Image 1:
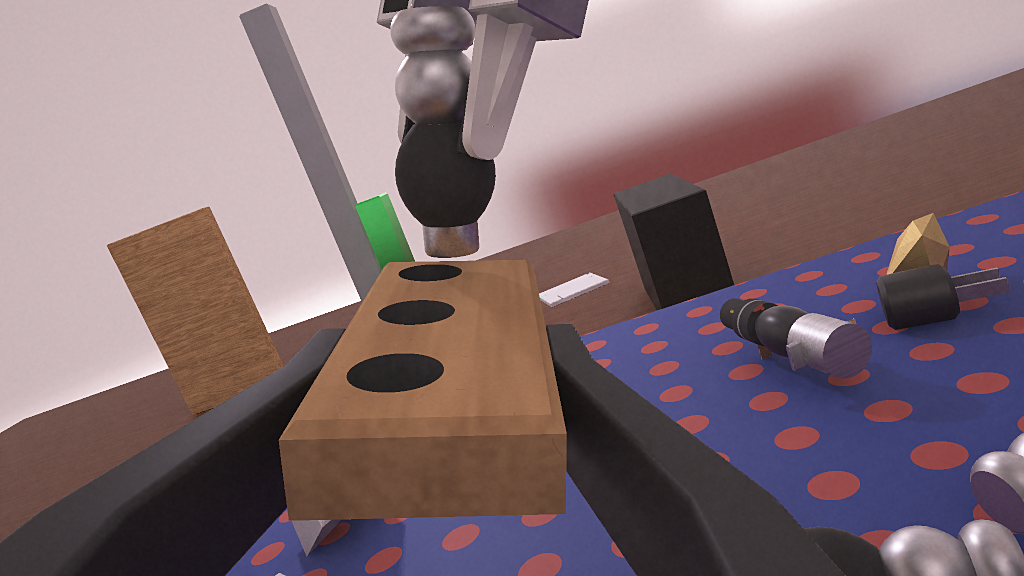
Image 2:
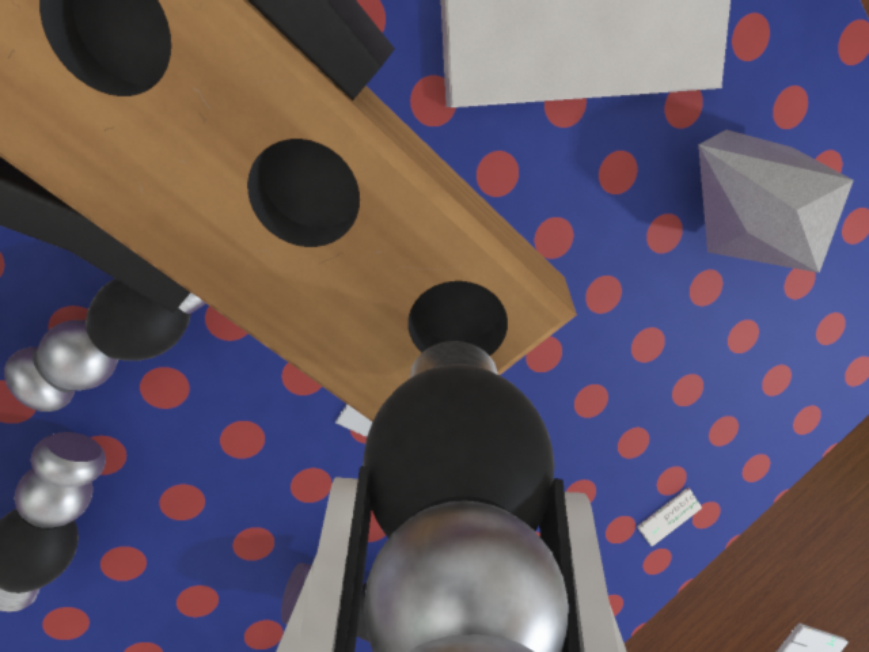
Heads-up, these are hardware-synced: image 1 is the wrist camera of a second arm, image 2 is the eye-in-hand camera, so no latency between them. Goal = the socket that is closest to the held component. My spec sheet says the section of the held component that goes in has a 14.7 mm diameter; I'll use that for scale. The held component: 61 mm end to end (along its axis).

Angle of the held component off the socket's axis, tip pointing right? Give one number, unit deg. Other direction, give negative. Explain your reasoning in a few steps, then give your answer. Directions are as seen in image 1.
Tip at (452, 251)
50 mm back along its center line: (435, 55)
If it were straight, that would be at (444, 55)
The difference has a component of 9.4 px left
At about 4.05 px/mm, that's 9.4 / 4.05 = 2.3 mm
Its back end leans asin(2.3 / 50) = 3° that way, so its tip points right
=> 3
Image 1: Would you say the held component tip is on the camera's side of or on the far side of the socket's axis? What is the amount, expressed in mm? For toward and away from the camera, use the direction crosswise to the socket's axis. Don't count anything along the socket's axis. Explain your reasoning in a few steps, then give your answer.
Image 1: tip at (452, 251), socket at (430, 272)
Image 2: tip at (453, 376), socket at (457, 325)
Let g be the gap along the axis, d the offset away from image 1's camera, and s the offset to the right in image 1
s ≈ 6.1 mm
In image 1 it looks 5.4 mm out along the axis: 0.96 g + 0.26 d = 5.4
In image 2 it looks -0.8 mm across the axis (right is positive): 0.77 d - 0.64 s = -0.8
Solving: g = 4.5 mm, d = 4.0 mm
=> Far side, 4.0 mm
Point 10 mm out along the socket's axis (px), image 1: (428, 235)
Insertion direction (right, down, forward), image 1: [0.01, 0.96, 0.29]
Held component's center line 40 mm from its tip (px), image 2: (464, 584)
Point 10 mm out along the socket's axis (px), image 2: (457, 359)
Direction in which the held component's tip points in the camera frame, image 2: [0.00, -0.50, 0.87]
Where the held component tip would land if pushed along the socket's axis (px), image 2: (453, 361)
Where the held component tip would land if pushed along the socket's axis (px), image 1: (453, 267)
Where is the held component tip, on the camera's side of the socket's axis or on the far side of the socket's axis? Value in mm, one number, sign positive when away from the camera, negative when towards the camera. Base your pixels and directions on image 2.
7.3
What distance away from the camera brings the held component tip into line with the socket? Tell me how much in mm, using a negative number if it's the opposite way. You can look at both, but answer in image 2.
-7.3
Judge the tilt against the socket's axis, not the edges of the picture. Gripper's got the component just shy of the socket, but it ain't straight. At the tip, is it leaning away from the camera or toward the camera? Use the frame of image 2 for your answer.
Away
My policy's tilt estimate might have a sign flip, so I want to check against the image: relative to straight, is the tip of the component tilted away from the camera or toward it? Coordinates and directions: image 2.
The tip is tilted away from the camera.
